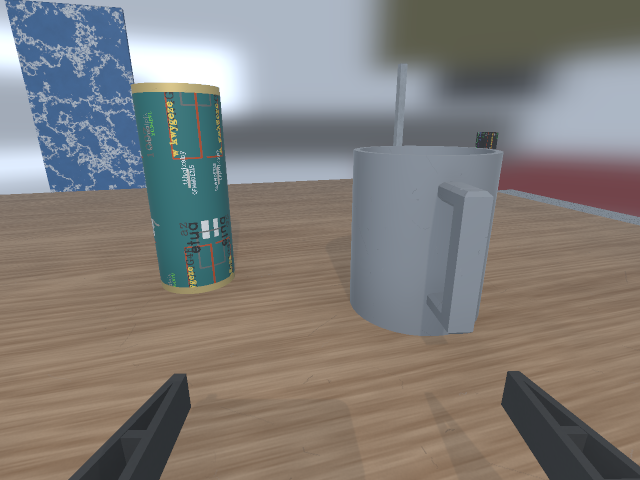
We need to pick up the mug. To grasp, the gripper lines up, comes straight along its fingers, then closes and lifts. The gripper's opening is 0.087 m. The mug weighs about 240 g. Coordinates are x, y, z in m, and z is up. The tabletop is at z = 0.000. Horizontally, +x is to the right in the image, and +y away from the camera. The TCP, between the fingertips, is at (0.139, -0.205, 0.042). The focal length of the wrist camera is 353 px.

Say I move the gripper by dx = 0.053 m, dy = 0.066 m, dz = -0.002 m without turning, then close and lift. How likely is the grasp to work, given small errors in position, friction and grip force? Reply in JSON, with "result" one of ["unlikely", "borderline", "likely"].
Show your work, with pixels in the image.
Open fingertips: (357, 289) and (548, 288)
Their height above the table: 0.040 m
Way in: clear.
The fingers overlap it by 0.005 m from their tips.
Width at the pads: 0.011 m
Once gripped, the pads press on it head-on.
Weight: about 240 g
Center of mass: (419, 244)
The pads can hold that.
Answer: {"result": "likely"}

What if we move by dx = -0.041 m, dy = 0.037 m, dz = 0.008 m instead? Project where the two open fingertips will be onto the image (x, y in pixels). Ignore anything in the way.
(109, 301) and (346, 299)

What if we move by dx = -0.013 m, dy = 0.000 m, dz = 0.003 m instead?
(141, 381) and (460, 378)

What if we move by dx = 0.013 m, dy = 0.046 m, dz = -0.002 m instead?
(262, 311) and (478, 309)
